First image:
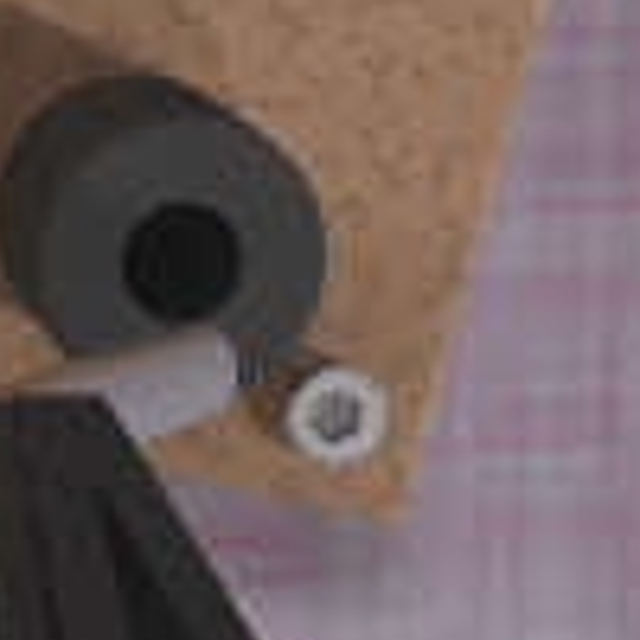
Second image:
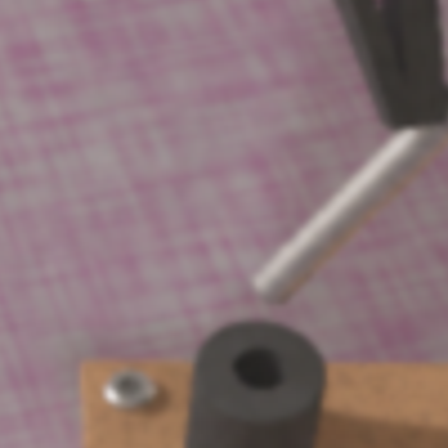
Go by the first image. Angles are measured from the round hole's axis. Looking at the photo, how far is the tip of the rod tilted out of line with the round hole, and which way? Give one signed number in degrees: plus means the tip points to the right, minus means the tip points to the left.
34°
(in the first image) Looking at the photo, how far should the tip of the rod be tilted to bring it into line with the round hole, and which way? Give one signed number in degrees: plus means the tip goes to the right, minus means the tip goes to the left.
-34°
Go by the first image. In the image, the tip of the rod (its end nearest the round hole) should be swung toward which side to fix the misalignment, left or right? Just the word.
left
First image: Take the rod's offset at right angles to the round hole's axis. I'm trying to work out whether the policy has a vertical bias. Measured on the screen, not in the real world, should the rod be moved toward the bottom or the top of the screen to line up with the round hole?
Top
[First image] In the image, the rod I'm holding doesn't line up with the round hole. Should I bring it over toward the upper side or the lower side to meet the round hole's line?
upper
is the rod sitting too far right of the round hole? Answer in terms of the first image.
no
